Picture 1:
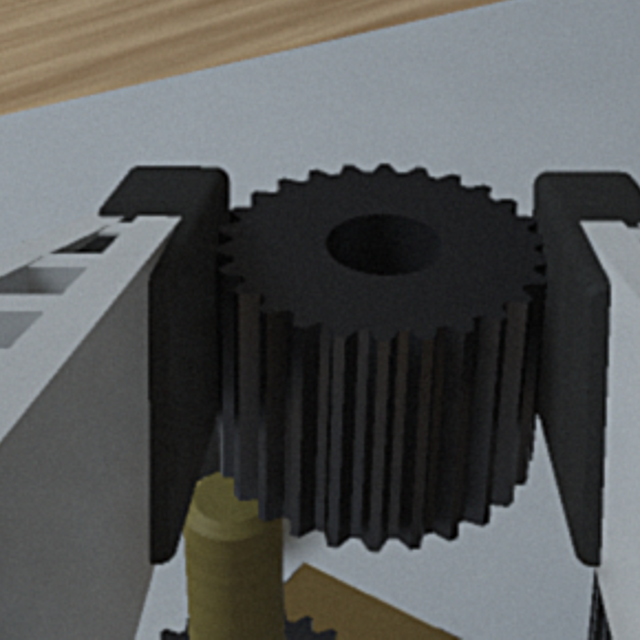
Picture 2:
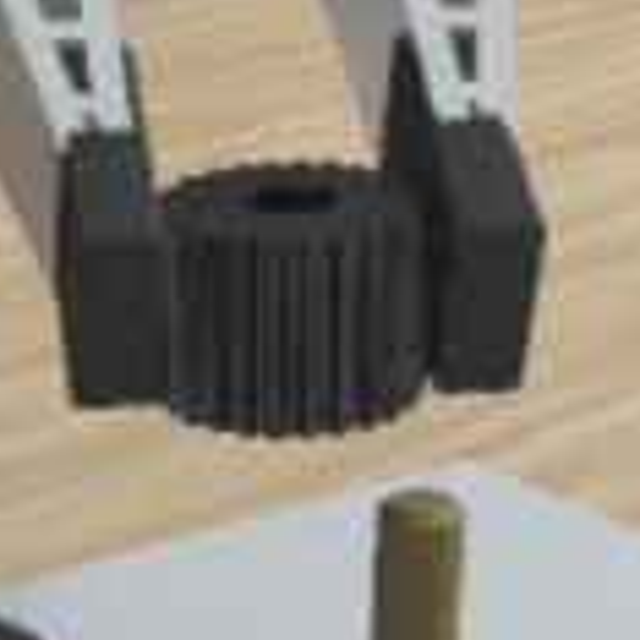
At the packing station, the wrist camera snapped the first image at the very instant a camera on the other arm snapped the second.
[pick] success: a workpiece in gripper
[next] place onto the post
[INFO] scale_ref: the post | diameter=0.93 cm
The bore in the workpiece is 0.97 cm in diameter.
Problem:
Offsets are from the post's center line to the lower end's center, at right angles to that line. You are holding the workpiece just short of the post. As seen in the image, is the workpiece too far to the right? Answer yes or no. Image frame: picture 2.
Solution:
No

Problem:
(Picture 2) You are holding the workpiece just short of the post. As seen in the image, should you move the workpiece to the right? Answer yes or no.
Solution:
Yes

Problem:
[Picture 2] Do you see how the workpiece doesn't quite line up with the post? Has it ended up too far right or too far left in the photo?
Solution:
It's ended up too far left.

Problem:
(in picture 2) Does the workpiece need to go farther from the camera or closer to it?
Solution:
Closer to the camera, by 2.3 mm.

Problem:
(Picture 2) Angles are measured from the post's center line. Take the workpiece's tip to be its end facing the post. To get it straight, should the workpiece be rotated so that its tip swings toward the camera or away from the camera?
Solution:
Toward the camera
